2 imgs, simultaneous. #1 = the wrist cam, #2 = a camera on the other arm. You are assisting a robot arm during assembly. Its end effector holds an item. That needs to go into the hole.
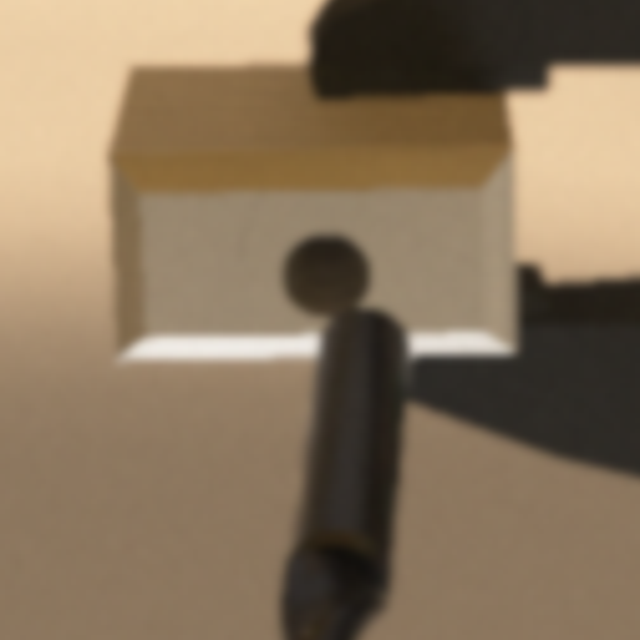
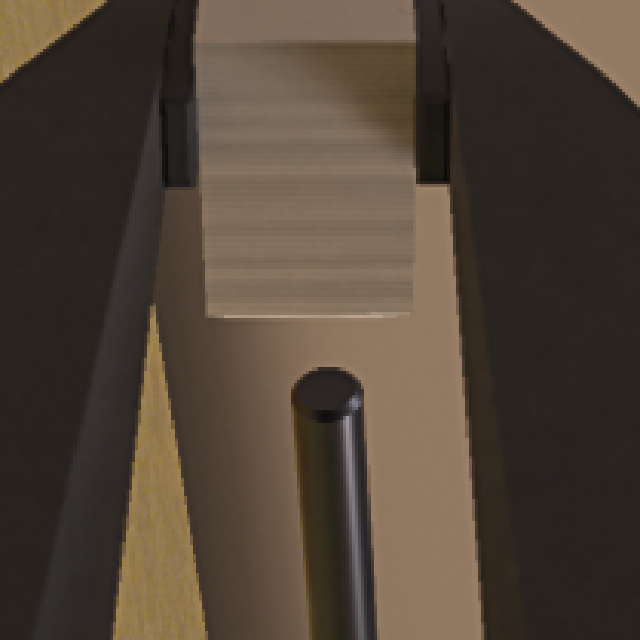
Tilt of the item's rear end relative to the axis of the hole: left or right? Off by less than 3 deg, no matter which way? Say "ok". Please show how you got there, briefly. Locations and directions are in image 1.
Leading end at (364,345)
30 mm back along its center line: (342,536)
If it were straight, that would be at (365,517)
The difference has a component of 22.1 px left
At about 17.16 px/mm, that's 22.1 / 17.16 = 1.3 mm
Its rear end leans asin(1.3 / 30) = 2° that way, so its leading end points right
So: ok
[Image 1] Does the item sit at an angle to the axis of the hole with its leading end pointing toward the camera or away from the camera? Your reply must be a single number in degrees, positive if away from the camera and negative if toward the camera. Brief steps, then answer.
Leading end at (364,345)
30 mm back along its center line: (342,536)
If it were straight, that would be at (365,517)
The difference has a component of 19.1 px away from the camera
At about 15.7 px/mm, that's 19.1 / 15.7 = 1.2 mm
Its rear end leans asin(1.2 / 30) = 2° that way, so its leading end points toward the camera
So: -2
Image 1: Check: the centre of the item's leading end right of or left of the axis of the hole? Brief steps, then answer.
Leading end at (364,345), hole at (326,276)
Gap along the axis ≈ 14.8 mm
Pushed straight in, it lands at (364,276)
Its miss has a component of 38.2 px right
Scale that way ≈ 14.09 px/mm
Offset = 38.2 / 14.09 = 2.7 mm
So: Right
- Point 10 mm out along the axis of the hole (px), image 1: (325,322)
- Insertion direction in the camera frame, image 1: [-0.01, -0.36, 0.93]
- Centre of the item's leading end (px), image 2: (326,388)
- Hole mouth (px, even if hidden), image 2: (324,225)
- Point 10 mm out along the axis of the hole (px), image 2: (325,321)
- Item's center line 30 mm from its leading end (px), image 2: (343,631)
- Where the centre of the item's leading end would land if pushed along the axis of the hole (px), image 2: (324,247)
